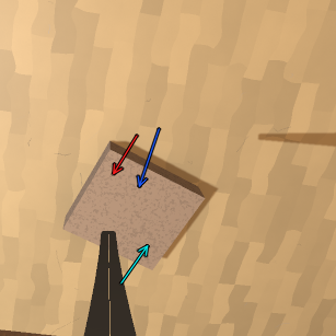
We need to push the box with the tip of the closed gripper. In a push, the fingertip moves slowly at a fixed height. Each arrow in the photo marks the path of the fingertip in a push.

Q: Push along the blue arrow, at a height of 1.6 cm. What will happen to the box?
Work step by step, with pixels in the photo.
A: The push goes from (159, 128) to (139, 185).
In the photo, it goes mostly down.
The center of mass is at (131, 207).
The push's line passes through the center of mass.
Pushing down, through the center of mass, slides it with almost no turn.
Answer: It slides along with almost no turn.
